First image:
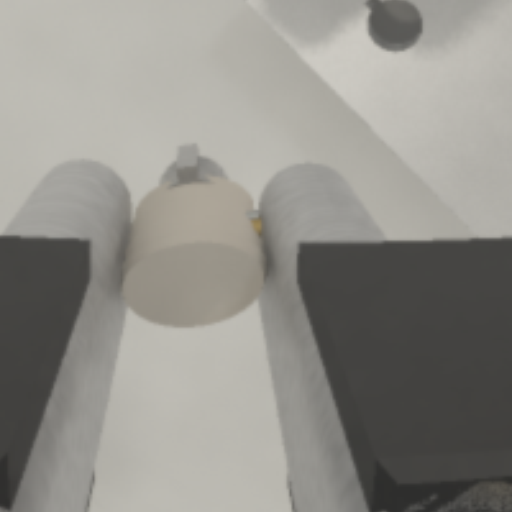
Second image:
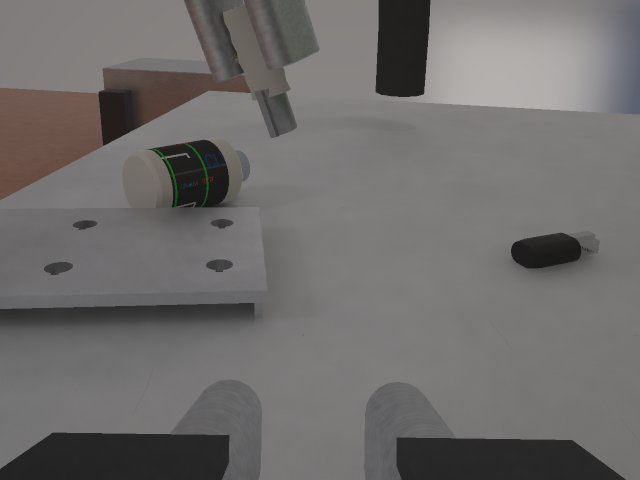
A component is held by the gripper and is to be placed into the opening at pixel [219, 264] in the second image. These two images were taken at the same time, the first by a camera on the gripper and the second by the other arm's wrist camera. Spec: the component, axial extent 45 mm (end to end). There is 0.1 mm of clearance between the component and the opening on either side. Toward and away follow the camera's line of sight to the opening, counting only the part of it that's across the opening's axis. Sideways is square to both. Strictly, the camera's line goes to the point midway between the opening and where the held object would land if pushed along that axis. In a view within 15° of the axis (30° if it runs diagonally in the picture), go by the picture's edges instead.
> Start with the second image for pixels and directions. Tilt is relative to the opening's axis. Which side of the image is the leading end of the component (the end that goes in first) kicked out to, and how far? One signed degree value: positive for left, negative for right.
-20°
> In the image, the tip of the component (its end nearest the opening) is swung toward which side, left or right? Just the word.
right
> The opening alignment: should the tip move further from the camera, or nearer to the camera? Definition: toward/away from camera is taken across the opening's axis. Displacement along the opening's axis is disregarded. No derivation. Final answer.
further
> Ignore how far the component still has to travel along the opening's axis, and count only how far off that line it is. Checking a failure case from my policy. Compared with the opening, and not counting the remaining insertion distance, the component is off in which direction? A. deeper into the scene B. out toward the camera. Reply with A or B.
B
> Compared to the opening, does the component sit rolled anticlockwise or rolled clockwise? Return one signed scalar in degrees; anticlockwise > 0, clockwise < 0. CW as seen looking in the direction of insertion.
-37
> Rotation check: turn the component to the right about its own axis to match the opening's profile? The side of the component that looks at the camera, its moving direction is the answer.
yes
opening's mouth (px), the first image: (394, 25)
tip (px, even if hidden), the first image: (194, 190)
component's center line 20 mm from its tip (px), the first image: (194, 224)
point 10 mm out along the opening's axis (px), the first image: (390, 39)
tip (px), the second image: (283, 131)
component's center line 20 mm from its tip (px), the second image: (265, 77)
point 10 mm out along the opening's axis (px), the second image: (219, 241)
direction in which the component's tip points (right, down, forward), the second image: [0.31, 0.88, 0.36]
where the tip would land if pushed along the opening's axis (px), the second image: (281, 274)
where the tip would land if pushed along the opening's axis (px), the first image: (270, 69)
